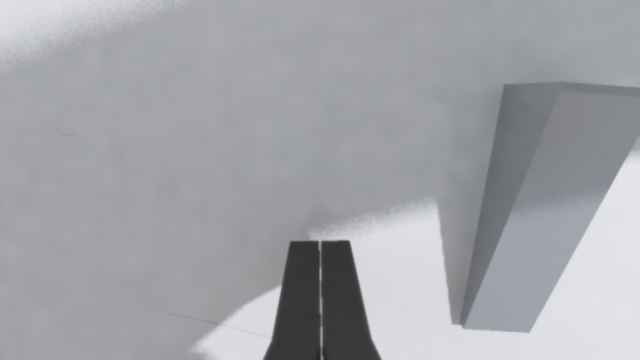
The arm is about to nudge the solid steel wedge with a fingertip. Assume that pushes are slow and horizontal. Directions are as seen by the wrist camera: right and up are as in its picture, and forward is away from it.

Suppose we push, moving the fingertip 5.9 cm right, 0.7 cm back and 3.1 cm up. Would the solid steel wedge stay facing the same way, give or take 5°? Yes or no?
No

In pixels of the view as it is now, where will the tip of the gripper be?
(544, 145)

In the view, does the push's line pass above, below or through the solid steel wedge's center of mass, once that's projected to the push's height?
Above it
